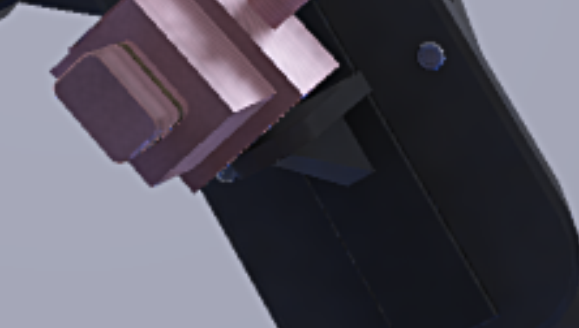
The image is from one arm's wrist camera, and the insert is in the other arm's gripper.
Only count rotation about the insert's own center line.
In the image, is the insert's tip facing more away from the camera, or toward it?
Toward
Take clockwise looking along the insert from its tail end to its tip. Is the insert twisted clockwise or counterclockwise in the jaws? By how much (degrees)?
Clockwise, 12.6 deg
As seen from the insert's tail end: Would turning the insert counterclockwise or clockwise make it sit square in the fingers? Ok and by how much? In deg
Counterclockwise, 12.6 deg
